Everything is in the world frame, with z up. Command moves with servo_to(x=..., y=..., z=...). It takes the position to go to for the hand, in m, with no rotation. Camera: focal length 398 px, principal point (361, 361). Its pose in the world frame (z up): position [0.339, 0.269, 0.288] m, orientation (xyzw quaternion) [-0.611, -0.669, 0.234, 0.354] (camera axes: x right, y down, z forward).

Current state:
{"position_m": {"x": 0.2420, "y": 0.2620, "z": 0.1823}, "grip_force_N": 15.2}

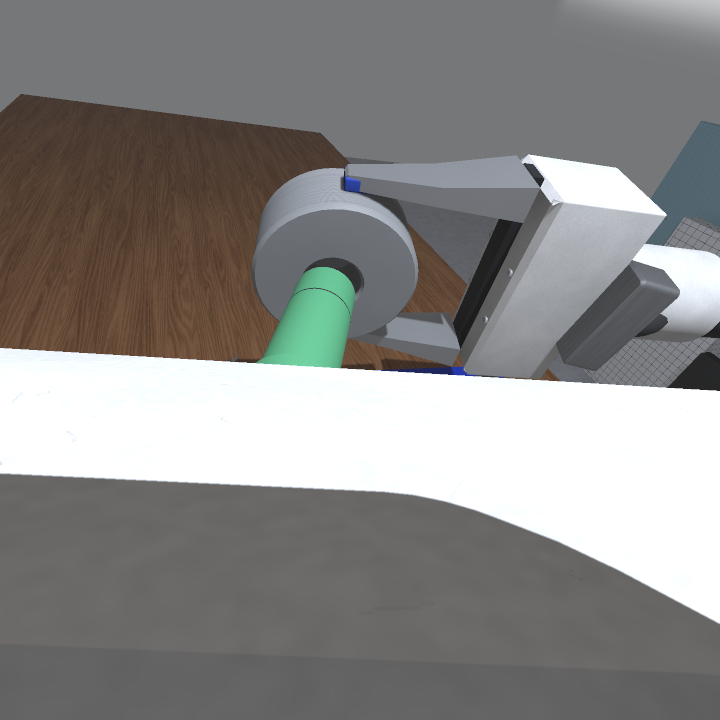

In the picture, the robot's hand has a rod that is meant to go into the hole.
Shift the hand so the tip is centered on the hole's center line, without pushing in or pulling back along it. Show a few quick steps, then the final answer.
Now at {"x": 0.2420, "y": 0.2620, "z": 0.1823}
Move by {"x": -0.0007, "y": 0.0041, "z": -0.0023}
x: 0.2420 - 0.0007 = 0.2413
y: 0.2620 + 0.0041 = 0.2661
z: 0.1823 - 0.0023 = 0.1800
Final answer: servo_to(x=0.2413, y=0.2661, z=0.1800)
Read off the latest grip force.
15.2 N
